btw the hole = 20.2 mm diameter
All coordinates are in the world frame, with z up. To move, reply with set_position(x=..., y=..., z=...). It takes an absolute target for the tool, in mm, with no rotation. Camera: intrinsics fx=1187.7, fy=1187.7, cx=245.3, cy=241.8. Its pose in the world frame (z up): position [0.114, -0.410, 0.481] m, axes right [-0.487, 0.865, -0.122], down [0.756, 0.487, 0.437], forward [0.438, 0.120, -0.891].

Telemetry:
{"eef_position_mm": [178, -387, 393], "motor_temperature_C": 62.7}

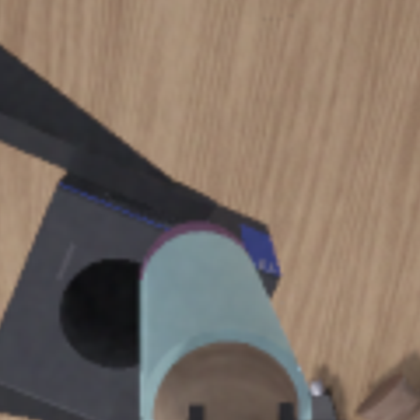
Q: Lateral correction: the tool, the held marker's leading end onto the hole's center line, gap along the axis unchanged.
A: set_position(x=192, y=-395, z=398)
